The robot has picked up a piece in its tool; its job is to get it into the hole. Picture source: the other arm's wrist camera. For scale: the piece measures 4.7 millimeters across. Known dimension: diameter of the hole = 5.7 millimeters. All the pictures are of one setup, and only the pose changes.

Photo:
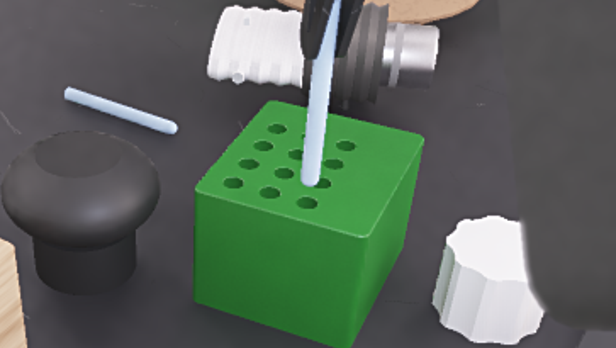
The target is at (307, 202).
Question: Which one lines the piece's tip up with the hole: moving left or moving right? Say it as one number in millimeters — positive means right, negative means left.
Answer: 0.0
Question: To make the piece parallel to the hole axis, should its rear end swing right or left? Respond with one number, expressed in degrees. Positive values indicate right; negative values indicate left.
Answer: 0
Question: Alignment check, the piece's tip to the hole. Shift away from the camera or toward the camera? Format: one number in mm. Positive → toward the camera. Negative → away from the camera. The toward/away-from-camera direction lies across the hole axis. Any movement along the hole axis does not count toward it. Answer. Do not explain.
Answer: 0.0
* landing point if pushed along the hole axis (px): (307, 202)
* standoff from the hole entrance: 5.5 mm

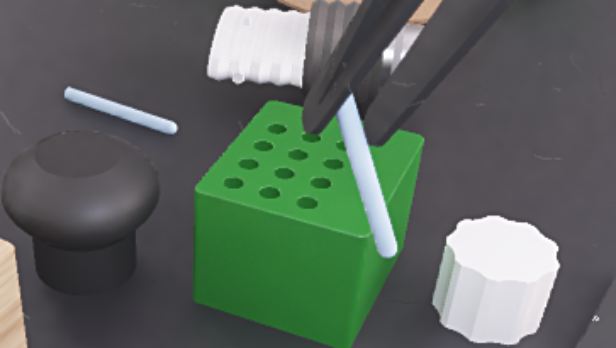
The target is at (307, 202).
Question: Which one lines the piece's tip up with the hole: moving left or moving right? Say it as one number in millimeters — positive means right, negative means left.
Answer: -22.2
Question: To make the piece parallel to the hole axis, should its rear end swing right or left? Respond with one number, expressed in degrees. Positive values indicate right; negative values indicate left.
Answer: 20
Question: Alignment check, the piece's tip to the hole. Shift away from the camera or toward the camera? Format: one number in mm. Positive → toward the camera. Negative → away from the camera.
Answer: -18.2
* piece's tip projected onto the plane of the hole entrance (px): (389, 255)
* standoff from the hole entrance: 0.3 mm

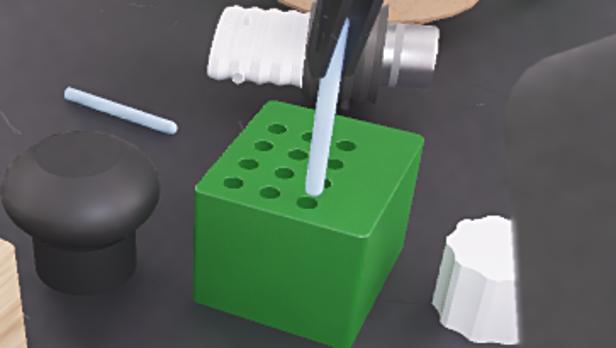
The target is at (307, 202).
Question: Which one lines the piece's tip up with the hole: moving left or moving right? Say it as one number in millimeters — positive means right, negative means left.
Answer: -1.3
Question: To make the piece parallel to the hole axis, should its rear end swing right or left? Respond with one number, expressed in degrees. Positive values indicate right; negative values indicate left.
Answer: -1
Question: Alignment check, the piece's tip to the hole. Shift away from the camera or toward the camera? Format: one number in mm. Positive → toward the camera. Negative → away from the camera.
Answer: 2.4
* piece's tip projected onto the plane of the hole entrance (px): (312, 197)
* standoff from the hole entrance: 1.1 mm

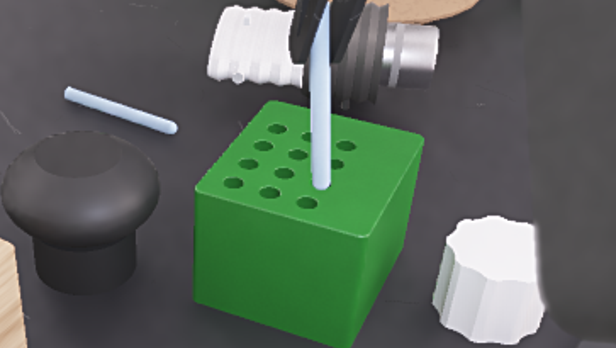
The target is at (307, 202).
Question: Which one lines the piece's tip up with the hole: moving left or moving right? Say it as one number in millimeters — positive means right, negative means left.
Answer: -3.2
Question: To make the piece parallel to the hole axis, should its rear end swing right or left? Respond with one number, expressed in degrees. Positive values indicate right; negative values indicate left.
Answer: 6
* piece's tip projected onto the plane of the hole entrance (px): (319, 203)
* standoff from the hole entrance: 4.7 mm

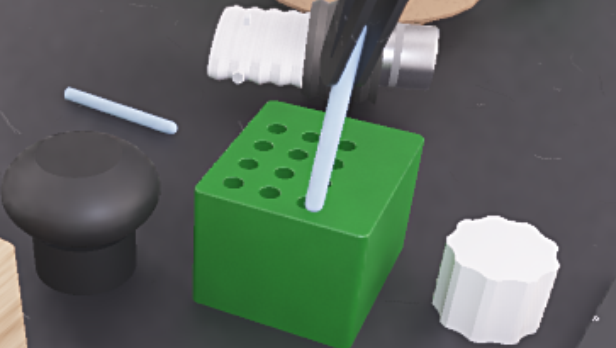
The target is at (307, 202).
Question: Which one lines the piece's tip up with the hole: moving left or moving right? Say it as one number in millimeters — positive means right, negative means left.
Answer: -1.6
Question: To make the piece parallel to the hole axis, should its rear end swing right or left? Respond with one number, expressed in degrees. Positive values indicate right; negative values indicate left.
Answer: -6
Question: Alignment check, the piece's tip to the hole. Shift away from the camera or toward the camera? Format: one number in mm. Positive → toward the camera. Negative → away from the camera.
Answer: -4.8
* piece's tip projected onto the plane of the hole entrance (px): (311, 213)
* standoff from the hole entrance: 1.0 mm

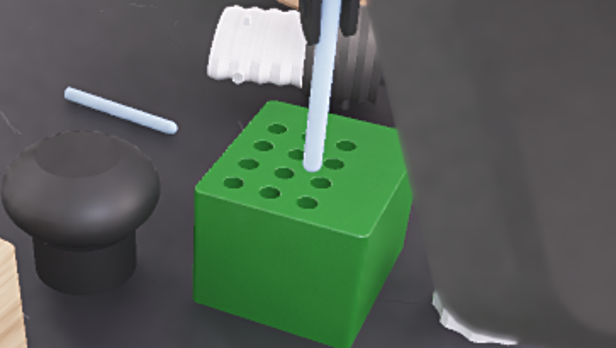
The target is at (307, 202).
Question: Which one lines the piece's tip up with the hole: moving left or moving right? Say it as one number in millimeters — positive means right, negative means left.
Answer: -0.2
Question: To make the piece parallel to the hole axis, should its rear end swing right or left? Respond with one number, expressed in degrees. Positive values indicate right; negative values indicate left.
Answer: 0
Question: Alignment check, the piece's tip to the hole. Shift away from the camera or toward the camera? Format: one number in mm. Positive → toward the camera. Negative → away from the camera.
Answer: 0.2
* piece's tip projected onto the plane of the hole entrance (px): (307, 202)
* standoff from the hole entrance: 9.8 mm

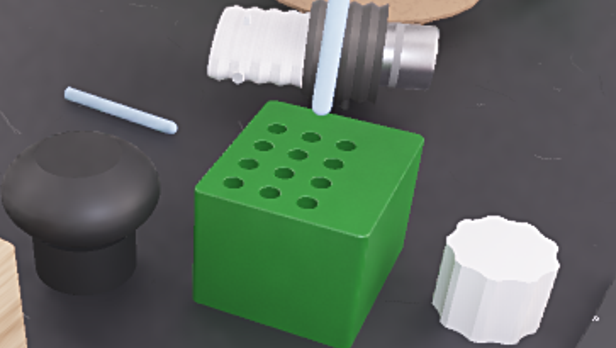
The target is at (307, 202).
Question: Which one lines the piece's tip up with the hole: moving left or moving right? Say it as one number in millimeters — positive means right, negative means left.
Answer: -0.7
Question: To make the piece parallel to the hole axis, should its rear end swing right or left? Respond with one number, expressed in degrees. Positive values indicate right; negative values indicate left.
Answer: -2
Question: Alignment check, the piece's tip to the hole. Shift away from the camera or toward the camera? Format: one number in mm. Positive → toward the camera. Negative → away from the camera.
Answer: -2.0
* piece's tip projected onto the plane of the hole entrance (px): (309, 207)
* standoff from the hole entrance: 27.4 mm

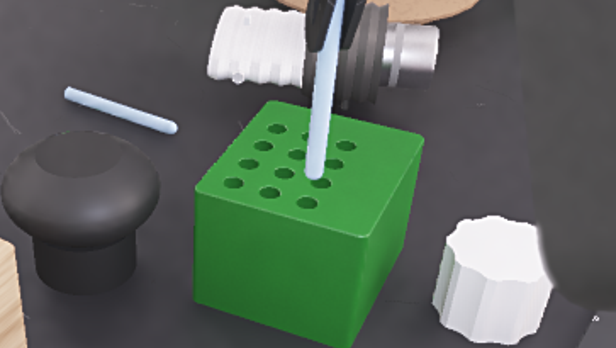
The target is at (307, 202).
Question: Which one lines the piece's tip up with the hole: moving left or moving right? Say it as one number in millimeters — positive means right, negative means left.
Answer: -0.9
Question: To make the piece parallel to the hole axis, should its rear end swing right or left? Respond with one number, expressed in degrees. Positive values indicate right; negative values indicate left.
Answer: 0
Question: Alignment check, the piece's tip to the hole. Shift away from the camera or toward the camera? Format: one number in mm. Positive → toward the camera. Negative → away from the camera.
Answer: 0.8
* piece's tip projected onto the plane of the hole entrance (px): (310, 201)
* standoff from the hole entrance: 7.1 mm
